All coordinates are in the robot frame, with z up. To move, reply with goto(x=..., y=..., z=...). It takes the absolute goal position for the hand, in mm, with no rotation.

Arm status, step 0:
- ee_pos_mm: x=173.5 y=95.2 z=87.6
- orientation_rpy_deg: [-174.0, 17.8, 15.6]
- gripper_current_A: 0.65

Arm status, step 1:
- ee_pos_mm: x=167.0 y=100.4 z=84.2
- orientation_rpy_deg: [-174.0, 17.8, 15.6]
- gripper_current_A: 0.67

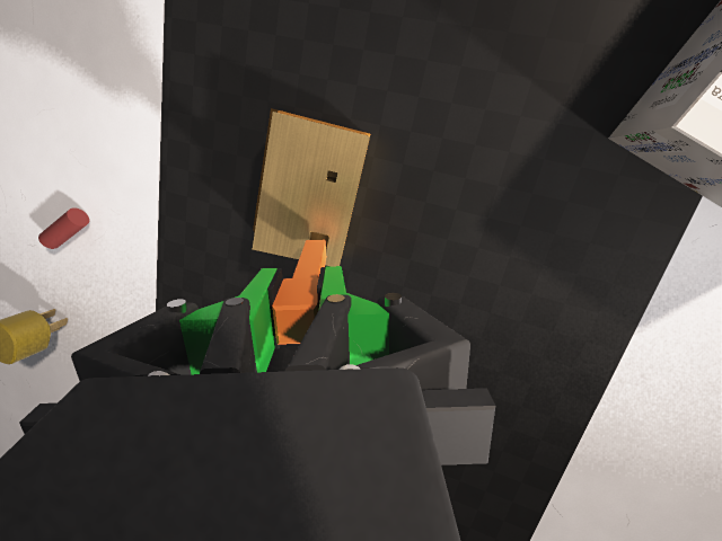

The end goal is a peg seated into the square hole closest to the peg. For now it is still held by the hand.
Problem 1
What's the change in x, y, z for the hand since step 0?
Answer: x=-6.5 y=5.2 z=-3.4
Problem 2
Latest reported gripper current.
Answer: 0.67 A
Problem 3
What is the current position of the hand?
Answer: x=167.0 y=100.4 z=84.2
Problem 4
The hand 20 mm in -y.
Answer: goto(x=167.0, y=80.4, z=84.2)
